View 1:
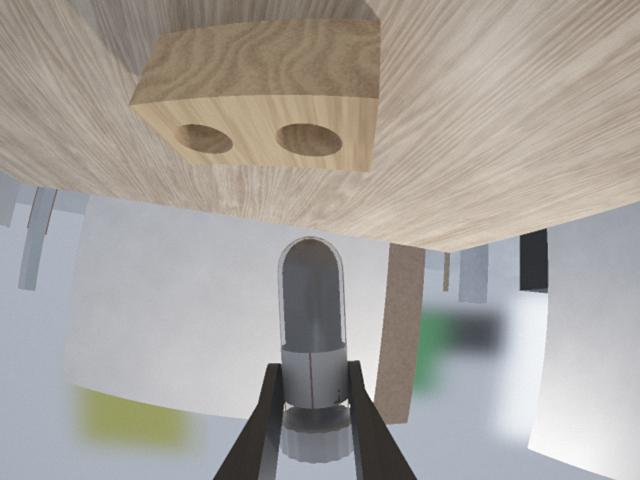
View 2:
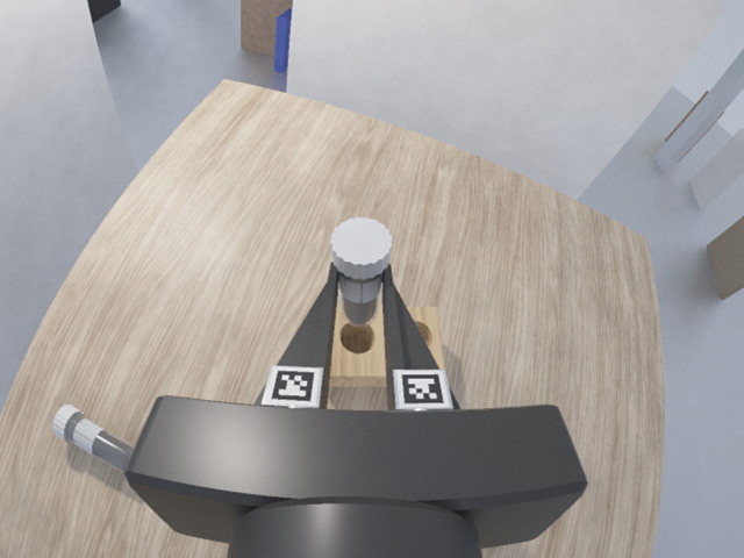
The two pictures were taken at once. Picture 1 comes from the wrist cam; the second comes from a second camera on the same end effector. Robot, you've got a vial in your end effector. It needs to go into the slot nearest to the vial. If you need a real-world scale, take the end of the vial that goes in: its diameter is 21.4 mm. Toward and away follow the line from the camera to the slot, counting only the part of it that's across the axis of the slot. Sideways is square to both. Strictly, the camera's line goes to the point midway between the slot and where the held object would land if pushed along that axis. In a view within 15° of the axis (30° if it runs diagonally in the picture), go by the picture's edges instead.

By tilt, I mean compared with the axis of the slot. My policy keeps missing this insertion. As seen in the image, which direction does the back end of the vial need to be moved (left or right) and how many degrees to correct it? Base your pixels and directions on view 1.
Left, 9.2 degrees

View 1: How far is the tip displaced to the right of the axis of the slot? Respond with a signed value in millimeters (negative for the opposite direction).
4.4

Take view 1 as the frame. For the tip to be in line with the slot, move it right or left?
left

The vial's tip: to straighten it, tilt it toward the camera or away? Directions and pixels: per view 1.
Away, by 4.2°.

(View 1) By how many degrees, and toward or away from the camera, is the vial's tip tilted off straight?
4.2 degrees, toward the camera.
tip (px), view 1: (309, 236)
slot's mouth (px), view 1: (308, 141)
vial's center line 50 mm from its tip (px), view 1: (315, 387)
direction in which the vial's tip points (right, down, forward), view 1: [-0.04, -0.99, 0.12]
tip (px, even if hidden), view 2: (359, 316)
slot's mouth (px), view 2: (357, 336)
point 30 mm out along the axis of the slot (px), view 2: (365, 320)
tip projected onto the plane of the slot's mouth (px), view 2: (351, 335)
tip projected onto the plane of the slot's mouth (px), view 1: (320, 142)
